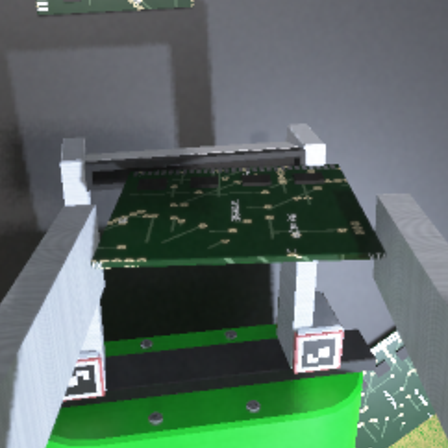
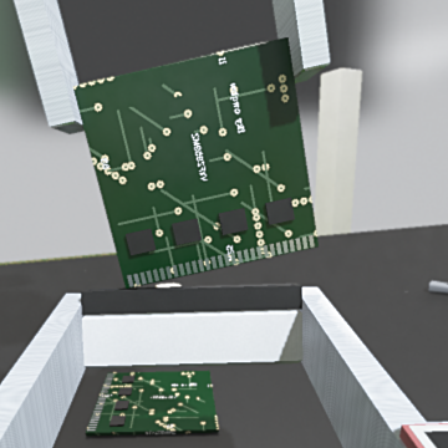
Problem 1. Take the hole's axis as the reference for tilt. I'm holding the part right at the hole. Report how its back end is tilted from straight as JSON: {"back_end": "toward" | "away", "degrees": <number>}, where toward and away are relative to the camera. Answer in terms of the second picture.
{"back_end": "toward", "degrees": 9}
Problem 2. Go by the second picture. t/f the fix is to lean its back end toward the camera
false
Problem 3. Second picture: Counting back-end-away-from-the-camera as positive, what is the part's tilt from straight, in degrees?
-9 degrees
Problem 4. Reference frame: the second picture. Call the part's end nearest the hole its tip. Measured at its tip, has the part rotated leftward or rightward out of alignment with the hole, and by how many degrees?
Rightward, 10°
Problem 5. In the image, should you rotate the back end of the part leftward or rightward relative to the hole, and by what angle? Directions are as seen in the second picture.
Rightward, 10°
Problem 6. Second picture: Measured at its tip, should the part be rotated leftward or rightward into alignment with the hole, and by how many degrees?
Leftward, 10°
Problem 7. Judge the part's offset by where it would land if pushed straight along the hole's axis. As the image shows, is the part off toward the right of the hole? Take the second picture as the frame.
Yes
